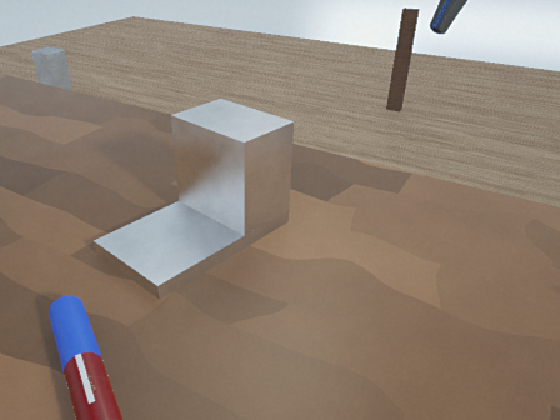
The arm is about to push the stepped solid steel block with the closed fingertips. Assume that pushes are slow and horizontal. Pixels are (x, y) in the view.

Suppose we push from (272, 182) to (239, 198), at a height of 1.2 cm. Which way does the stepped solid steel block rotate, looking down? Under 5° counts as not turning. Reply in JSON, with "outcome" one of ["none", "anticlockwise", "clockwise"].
{"outcome": "none"}
